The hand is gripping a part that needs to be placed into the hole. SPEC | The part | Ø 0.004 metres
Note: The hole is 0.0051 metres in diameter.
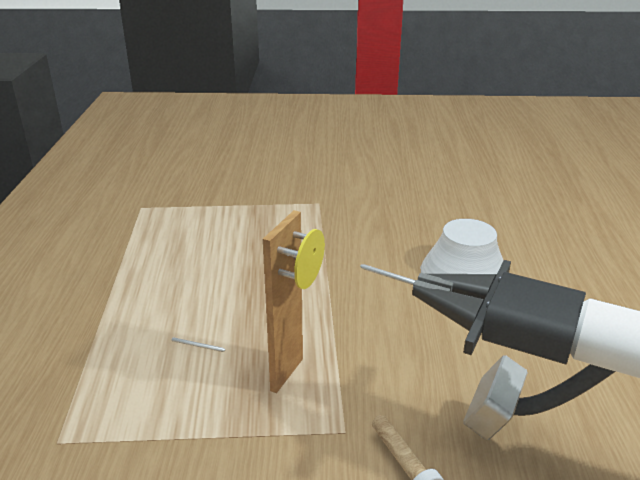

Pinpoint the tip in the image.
(360, 265)
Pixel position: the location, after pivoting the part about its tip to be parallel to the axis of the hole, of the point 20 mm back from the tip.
(384, 272)
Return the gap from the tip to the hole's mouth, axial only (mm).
38.5
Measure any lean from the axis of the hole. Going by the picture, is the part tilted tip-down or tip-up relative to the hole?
tip-up
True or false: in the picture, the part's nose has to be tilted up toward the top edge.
False
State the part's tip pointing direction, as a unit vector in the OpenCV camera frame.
[-0.89, -0.28, 0.36]
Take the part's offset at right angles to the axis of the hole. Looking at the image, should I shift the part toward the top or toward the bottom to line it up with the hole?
Shift it toward the top of the image.
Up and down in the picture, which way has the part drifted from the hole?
Down
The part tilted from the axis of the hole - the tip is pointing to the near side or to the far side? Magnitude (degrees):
2° to the near side
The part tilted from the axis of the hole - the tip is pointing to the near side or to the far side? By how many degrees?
2° to the near side
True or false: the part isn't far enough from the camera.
False
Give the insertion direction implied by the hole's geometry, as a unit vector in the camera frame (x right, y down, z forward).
[-0.89, -0.24, 0.39]
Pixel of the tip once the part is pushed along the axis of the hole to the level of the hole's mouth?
(315, 253)
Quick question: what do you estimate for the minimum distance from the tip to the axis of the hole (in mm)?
4.9
